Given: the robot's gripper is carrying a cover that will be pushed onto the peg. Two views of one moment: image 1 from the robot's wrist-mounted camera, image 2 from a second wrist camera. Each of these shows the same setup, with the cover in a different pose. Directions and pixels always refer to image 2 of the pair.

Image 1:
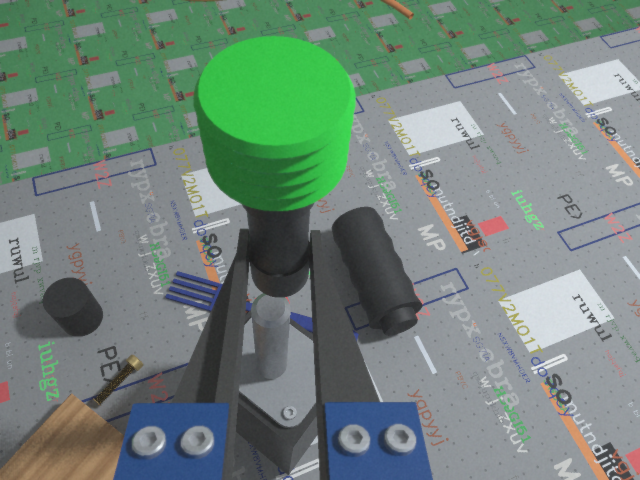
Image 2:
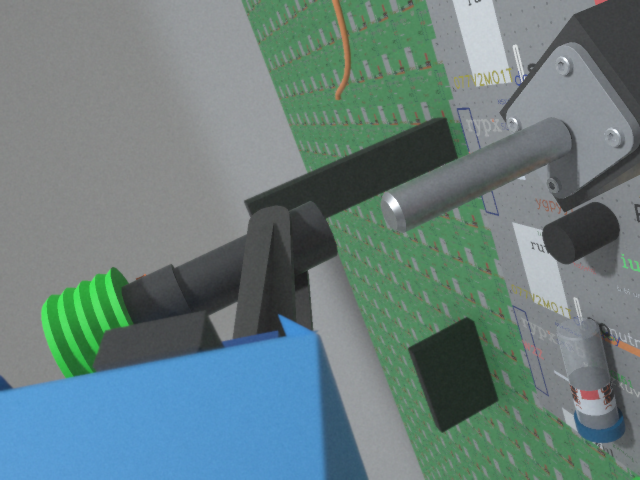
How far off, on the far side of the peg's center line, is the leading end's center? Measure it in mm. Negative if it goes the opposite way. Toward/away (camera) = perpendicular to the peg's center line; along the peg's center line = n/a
1

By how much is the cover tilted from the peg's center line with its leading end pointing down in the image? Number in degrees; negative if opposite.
-1

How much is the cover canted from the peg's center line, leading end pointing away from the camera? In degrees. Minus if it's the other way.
-1
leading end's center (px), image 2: (323, 228)
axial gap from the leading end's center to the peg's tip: 18 mm

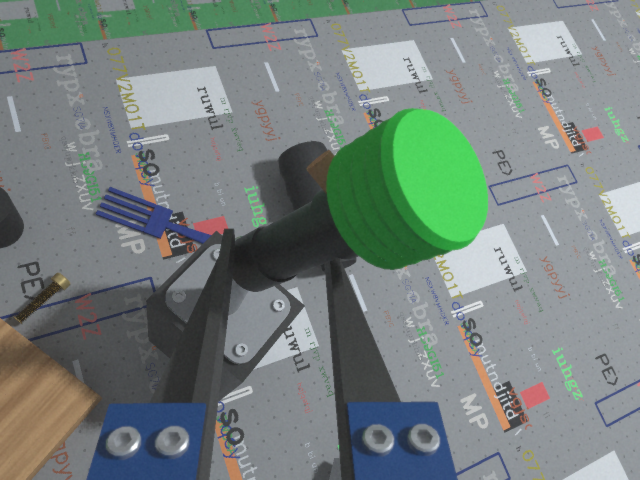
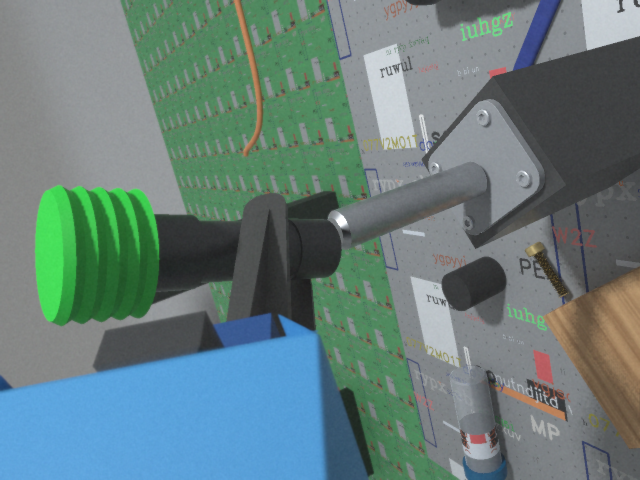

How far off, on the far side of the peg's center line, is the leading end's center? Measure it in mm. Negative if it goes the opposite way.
-5

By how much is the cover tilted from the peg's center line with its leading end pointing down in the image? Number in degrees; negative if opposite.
16

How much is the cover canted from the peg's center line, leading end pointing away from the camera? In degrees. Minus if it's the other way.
14
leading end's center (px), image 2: (323, 248)
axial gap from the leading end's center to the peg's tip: 8 mm

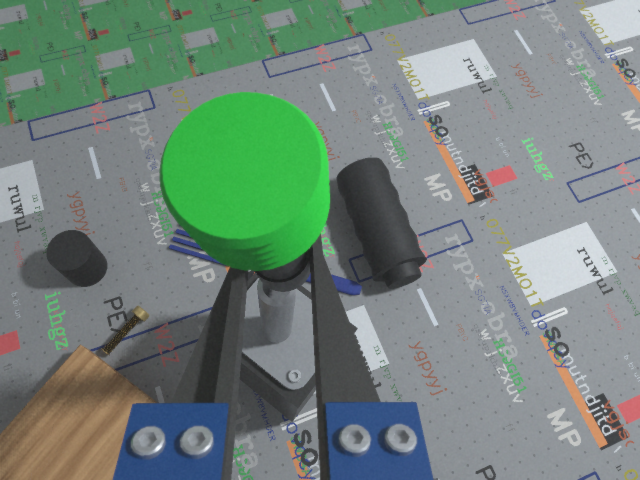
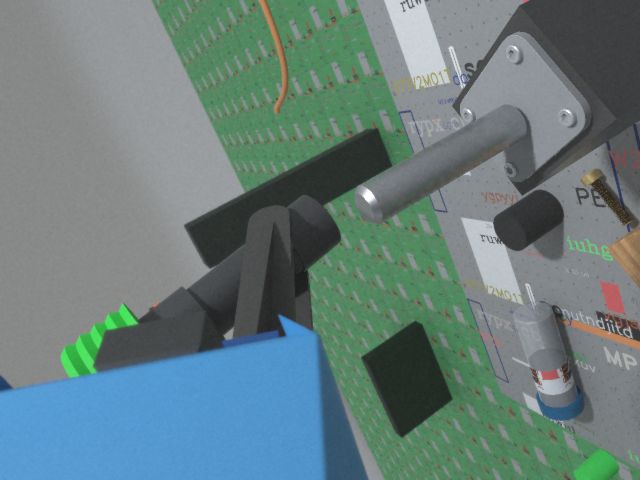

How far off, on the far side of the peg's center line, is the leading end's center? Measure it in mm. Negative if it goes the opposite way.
1

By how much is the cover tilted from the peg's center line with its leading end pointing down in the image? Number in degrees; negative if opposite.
-9

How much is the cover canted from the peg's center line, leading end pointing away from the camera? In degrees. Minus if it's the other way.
1
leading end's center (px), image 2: (321, 219)
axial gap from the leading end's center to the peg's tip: 12 mm
